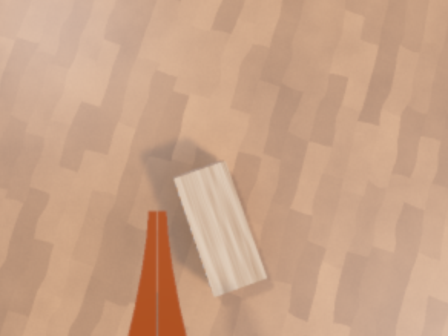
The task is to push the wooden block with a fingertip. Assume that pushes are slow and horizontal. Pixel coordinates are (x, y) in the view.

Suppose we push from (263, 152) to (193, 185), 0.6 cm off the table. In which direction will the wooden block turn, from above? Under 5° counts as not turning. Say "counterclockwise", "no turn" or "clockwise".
counterclockwise
